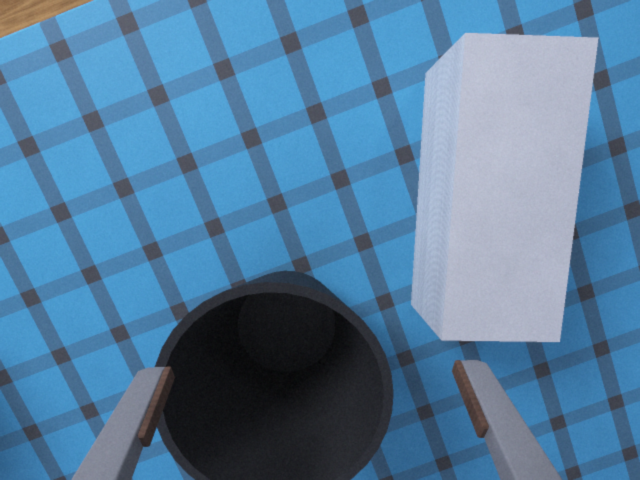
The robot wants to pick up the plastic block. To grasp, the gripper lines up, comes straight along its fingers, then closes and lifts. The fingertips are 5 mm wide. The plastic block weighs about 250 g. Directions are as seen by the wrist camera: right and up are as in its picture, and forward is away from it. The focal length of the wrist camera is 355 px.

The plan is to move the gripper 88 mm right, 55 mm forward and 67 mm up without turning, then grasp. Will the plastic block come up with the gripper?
Yes.

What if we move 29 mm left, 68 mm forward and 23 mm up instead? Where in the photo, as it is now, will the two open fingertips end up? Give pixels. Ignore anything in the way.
[170, 274] and [345, 272]

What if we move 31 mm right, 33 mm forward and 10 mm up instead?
[282, 316] and [497, 311]

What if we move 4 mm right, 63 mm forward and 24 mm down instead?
[234, 373] and [413, 369]

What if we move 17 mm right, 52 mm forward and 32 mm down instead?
[256, 400] and [446, 395]

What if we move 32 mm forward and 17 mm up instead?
[205, 299] and [423, 295]

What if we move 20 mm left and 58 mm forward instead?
[181, 326] and [365, 322]

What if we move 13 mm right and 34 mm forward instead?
[238, 340] and [452, 335]

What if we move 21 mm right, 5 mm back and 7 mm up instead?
[236, 355] and [528, 349]
